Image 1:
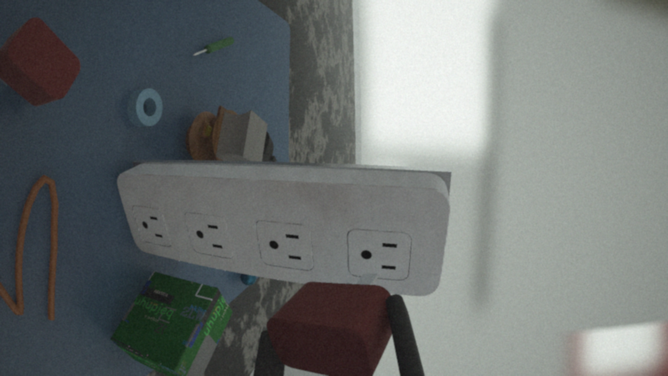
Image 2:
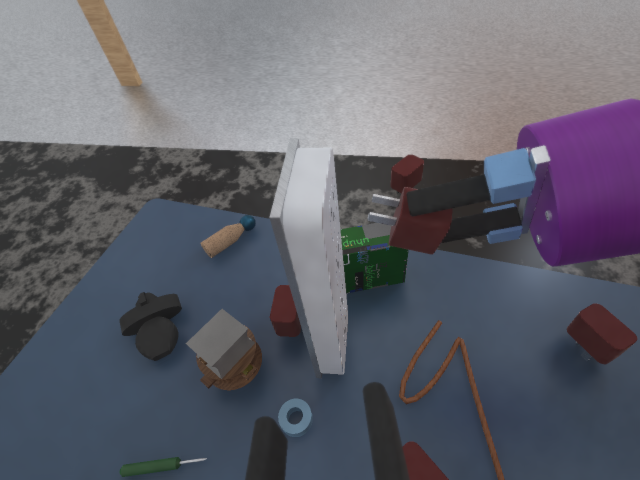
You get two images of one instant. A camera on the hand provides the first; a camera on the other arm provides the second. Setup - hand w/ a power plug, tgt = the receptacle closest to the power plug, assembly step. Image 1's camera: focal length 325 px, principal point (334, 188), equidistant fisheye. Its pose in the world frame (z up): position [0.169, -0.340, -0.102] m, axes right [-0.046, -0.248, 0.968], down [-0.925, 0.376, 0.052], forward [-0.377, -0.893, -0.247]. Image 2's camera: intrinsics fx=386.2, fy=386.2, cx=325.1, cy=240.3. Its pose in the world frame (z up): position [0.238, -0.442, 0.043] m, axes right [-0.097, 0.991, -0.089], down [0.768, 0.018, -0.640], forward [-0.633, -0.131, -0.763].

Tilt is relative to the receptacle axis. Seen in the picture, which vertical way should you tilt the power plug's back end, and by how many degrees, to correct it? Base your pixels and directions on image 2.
Up, 11°
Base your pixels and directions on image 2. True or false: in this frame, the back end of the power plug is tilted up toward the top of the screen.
False
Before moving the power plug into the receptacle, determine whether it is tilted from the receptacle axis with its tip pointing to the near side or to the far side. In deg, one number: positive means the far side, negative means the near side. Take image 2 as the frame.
-2
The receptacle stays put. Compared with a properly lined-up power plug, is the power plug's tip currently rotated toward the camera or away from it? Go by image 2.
The tip is rotated 2° toward the camera.
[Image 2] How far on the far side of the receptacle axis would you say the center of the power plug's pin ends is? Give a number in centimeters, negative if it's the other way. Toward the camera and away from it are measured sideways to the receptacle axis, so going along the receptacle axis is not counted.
0.52
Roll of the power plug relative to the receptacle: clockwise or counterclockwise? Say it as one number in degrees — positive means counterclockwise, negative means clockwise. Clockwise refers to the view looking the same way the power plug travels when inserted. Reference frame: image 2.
11
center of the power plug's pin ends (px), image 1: (361, 287)
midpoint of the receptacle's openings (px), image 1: (378, 255)
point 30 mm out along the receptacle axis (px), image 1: (368, 296)
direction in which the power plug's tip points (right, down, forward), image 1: [0.41, -0.25, 0.88]
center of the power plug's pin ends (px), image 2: (369, 211)
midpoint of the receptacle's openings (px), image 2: (333, 209)
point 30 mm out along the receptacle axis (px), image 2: (385, 210)
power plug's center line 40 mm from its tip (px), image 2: (436, 225)
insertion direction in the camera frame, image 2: [-0.99, -0.02, 0.13]
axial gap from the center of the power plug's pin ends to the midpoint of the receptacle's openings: 2.09 cm
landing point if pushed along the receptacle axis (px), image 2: (333, 211)
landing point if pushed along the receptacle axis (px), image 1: (369, 260)
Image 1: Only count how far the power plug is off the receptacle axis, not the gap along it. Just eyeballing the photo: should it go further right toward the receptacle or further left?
It should go further right.
